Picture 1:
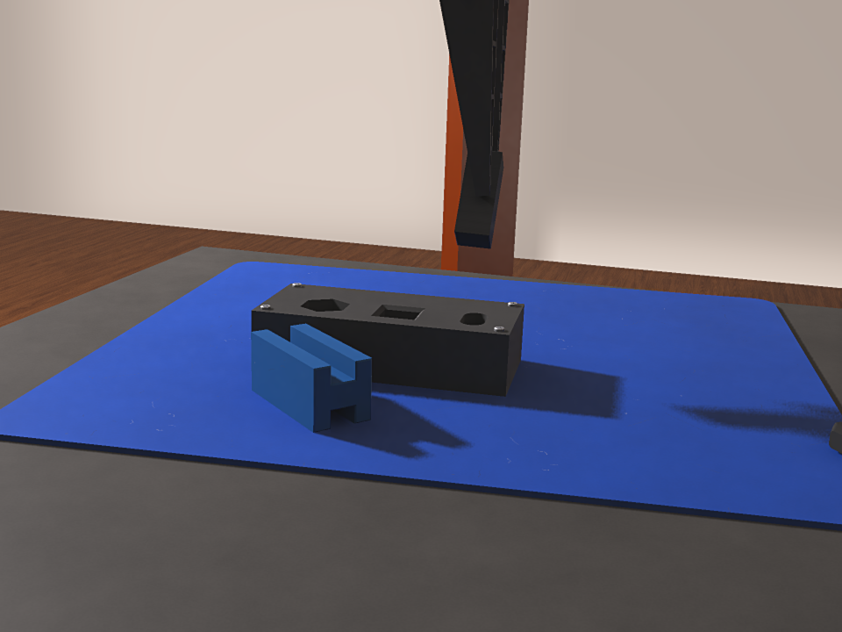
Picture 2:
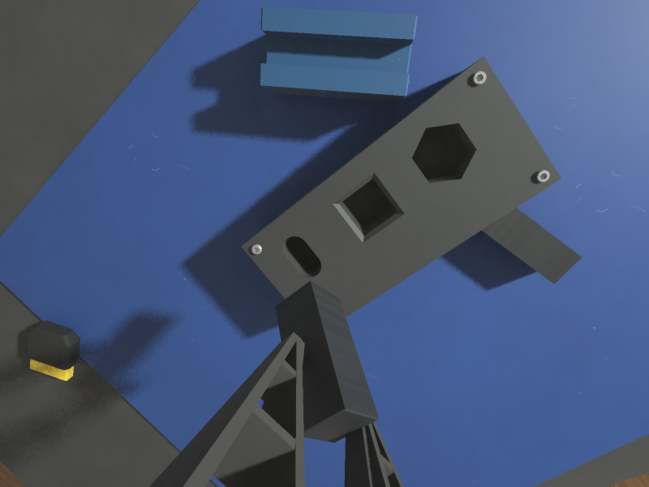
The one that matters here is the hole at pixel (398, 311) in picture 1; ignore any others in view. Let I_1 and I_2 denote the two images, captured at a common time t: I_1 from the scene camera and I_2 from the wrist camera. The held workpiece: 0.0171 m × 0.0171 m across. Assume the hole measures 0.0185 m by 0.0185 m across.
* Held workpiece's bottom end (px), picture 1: (472, 240)
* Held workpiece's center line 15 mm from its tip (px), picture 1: (477, 212)
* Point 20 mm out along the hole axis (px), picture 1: (399, 272)
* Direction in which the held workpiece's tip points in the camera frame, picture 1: [-0.17, 0.94, -0.29]
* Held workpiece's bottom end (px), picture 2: (307, 301)
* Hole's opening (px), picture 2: (368, 208)
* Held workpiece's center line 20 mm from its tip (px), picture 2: (319, 348)
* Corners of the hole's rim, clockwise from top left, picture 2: (338, 204), (373, 179), (398, 213), (363, 237)
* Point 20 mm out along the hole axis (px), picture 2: (368, 218)
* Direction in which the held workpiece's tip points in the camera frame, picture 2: [-0.23, -0.67, 0.70]
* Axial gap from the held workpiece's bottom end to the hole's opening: 37.0 mm
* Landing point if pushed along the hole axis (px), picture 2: (320, 267)
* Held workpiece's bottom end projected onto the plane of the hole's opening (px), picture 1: (469, 313)
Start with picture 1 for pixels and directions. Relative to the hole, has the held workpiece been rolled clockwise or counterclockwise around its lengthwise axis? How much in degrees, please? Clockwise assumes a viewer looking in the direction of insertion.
3° counterclockwise
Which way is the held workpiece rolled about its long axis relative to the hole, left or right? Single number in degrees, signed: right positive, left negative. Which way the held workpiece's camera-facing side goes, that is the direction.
3
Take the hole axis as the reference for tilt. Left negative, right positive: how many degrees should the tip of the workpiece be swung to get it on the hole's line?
7°
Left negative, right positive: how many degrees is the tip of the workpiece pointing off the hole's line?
-7°
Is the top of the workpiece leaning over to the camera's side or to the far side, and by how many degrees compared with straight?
To the far side, 33 degrees.
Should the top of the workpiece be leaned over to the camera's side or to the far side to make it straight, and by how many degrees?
To the camera's side, 33 degrees.
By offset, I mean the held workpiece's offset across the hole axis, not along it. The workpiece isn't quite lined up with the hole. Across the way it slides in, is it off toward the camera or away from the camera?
away
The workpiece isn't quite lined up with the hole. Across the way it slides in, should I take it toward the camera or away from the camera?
toward
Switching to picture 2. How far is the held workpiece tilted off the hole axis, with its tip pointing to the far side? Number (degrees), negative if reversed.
-24
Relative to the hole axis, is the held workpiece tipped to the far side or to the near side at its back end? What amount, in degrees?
24° to the far side
